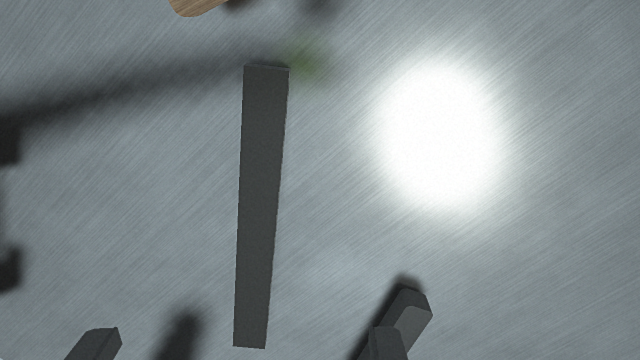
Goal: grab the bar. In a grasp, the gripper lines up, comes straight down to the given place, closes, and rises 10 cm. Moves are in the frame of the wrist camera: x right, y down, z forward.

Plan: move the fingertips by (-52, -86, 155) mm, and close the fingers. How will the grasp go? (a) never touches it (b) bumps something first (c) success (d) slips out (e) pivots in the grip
b

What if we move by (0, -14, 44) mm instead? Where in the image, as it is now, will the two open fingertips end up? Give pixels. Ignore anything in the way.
(180, 252) and (354, 250)
